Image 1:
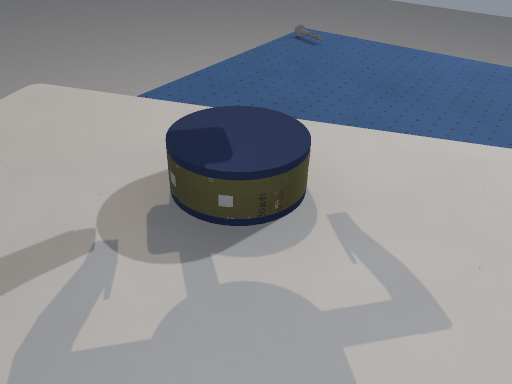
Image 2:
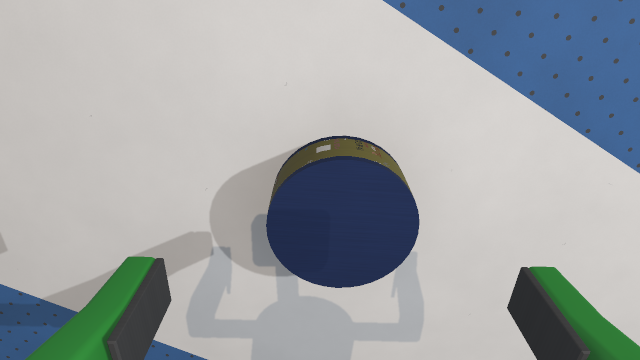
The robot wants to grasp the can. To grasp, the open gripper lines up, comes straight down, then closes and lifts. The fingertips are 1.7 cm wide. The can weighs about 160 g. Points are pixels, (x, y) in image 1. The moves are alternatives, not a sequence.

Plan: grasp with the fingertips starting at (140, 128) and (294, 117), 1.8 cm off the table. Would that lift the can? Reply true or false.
false

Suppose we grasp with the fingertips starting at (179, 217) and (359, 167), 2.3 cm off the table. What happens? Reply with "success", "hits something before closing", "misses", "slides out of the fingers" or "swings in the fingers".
slides out of the fingers

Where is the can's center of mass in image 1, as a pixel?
(238, 160)
